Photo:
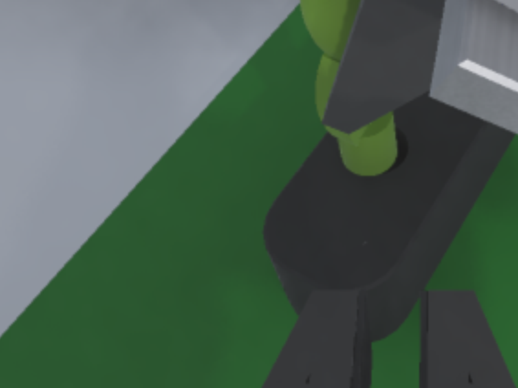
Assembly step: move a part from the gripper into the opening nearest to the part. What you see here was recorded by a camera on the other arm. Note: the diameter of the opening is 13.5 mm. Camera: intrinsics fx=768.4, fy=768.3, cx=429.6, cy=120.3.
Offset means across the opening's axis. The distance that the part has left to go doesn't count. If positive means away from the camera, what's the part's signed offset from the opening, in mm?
-1.6 mm
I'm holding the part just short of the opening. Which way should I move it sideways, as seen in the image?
Right.
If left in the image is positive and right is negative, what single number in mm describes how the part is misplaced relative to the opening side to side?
+1.8 mm
